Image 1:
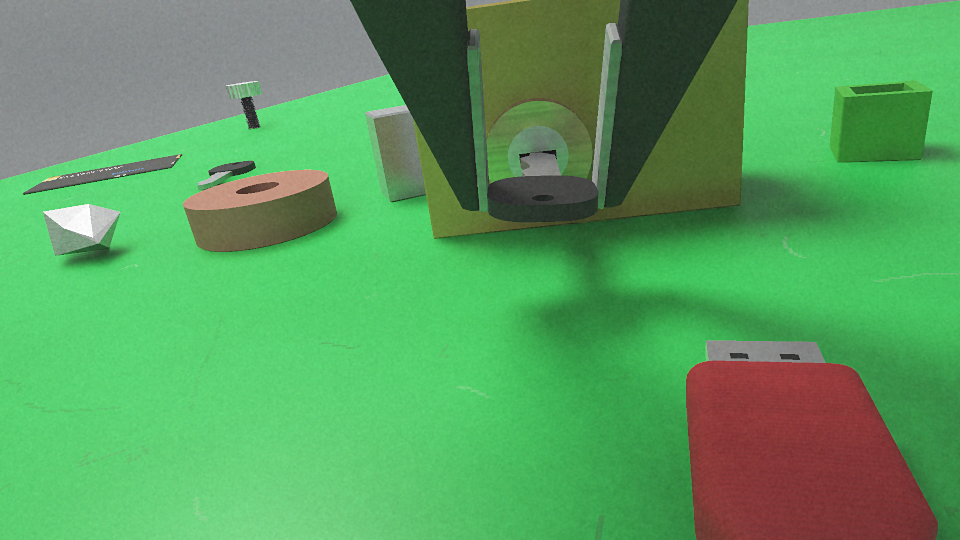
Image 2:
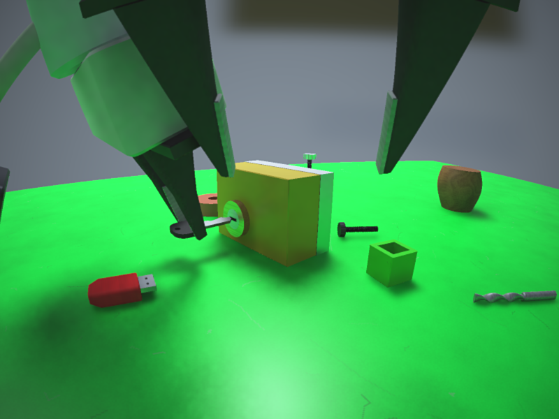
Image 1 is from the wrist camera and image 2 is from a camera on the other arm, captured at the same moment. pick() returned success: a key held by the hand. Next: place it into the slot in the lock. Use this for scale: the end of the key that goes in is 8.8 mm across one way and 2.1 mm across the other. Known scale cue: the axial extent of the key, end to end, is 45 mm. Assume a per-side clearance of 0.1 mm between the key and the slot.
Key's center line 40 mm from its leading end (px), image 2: (178, 230)
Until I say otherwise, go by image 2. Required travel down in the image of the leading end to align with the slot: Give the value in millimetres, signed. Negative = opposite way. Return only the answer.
+0.6
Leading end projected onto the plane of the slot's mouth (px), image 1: (535, 155)
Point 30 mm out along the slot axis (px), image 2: (195, 227)
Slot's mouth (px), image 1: (537, 156)
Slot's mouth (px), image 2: (233, 219)
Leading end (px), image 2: (230, 218)
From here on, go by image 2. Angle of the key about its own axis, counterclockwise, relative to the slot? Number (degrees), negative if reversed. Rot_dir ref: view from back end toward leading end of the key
-5
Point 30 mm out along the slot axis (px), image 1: (543, 189)
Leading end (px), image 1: (535, 157)
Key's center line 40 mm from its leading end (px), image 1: (543, 205)
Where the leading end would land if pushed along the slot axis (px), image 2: (232, 218)
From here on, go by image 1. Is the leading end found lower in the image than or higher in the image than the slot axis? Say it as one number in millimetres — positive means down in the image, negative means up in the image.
-0.3
